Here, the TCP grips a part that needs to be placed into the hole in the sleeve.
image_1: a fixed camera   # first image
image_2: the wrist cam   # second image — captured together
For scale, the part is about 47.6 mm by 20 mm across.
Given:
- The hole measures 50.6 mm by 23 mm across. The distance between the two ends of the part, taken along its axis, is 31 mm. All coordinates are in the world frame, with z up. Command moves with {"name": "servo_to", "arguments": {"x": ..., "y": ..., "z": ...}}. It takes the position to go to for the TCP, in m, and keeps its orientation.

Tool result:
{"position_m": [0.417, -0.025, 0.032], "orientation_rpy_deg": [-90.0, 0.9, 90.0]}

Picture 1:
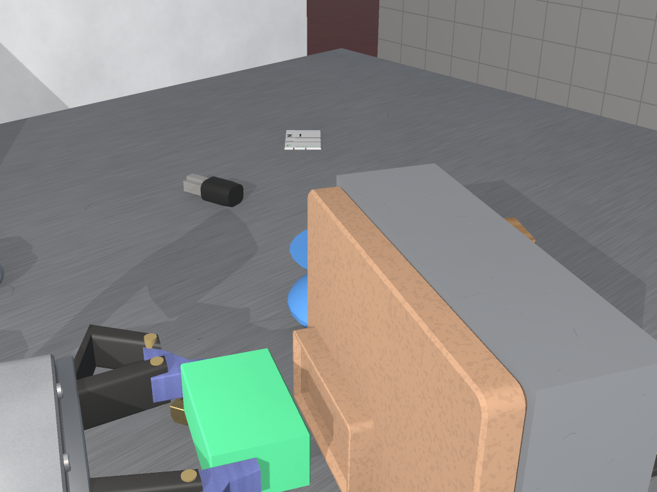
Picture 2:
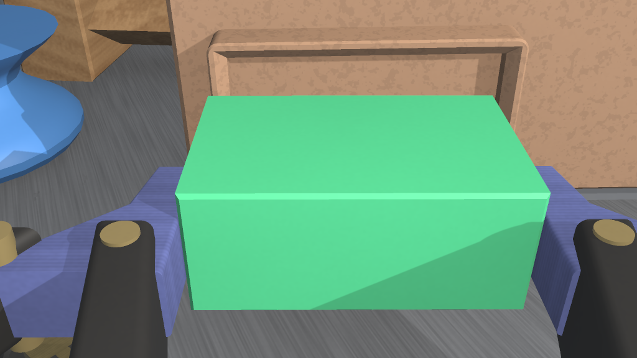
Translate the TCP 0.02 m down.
{"name": "servo_to", "arguments": {"x": 0.417, "y": -0.025, "z": 0.012}}

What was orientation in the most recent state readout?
[-90.0, 0.9, 90.0]
